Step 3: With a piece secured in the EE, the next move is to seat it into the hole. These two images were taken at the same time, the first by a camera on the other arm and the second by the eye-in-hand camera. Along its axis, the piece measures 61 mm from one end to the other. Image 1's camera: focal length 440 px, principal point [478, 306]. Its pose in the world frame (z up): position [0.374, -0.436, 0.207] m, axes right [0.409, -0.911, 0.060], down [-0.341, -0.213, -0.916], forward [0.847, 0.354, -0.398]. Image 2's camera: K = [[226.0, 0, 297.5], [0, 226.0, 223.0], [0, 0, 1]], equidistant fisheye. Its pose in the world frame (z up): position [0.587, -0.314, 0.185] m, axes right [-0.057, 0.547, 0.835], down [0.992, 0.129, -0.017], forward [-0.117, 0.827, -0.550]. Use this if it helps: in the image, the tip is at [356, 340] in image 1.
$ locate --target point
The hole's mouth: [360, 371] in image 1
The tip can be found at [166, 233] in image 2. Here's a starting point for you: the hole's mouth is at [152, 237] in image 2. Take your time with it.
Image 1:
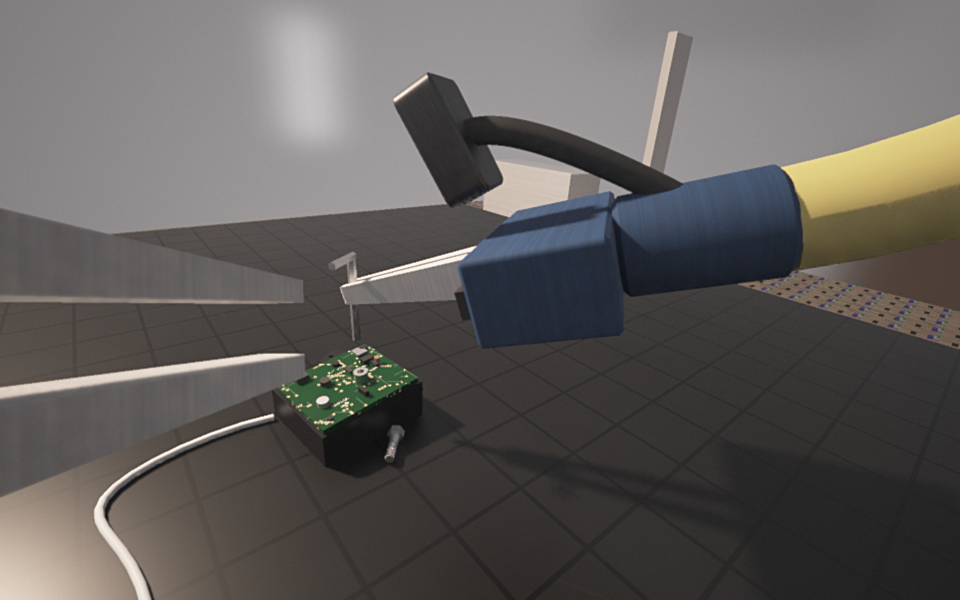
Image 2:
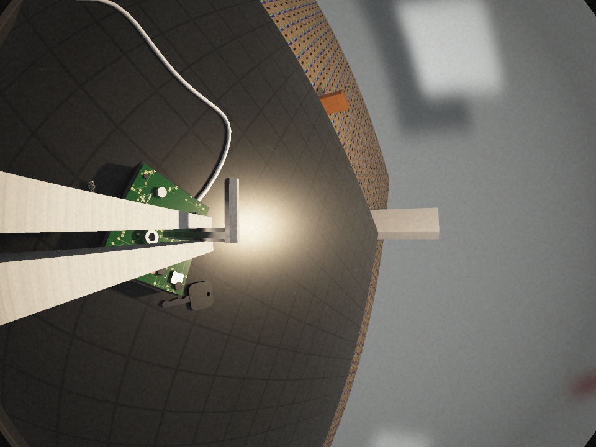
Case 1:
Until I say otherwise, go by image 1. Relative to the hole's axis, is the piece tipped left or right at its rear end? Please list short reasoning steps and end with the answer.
Tip at [356, 340]
50 mm back along its center line: [351, 269]
If it were straight, that would be at [346, 270]
The difference has a component of 5.5 px right
At about 1.67 px/mm, that's 5.5 / 1.67 = 3.3 mm
Its rear end leans asin(3.3 / 50) = 4° that way, so its tip points left
So: right

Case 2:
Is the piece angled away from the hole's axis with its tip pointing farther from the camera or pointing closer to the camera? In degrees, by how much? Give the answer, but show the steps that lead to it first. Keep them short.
Tip at [356, 340]
50 mm back along its center line: [351, 269]
If it were straight, that would be at [346, 270]
The difference has a component of 1.2 px farther from the camera
At about 0.59 px/mm, that's 1.2 / 0.59 = 2.0 mm
Its rear end leans asin(2.0 / 50) = 2° that way, so its tip points closer to the camera
So: closer, 2°
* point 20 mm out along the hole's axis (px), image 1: [356, 347]
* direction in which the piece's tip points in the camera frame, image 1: [-0.05, 0.91, 0.40]
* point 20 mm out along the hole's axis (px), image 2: [164, 235]
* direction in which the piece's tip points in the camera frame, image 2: [-0.84, 0.03, 0.54]
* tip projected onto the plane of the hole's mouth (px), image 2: [150, 236]
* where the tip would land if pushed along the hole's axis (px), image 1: [361, 372]
